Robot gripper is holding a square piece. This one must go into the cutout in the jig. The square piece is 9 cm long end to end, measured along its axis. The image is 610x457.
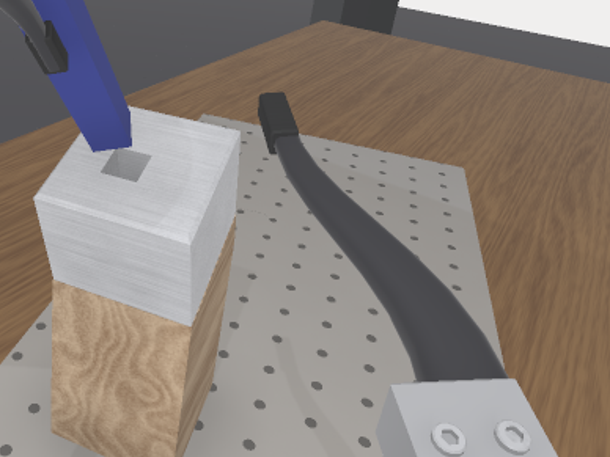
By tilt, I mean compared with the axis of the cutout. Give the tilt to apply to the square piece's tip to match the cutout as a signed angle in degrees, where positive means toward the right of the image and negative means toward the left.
-10°

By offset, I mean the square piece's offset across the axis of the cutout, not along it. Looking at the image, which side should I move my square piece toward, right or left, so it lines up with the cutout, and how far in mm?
Right, 4.2 mm

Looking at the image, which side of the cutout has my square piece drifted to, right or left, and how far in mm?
Left, 4.2 mm

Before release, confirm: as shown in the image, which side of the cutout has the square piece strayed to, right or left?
Left

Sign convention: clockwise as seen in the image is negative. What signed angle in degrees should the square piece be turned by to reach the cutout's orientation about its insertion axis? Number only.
-24

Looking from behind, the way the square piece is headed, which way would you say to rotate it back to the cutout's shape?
Clockwise.

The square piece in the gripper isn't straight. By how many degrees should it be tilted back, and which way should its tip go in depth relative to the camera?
19°, tip toward the camera

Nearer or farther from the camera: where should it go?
nearer

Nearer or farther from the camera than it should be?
farther

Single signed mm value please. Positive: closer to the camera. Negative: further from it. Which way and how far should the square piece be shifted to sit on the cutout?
4.2
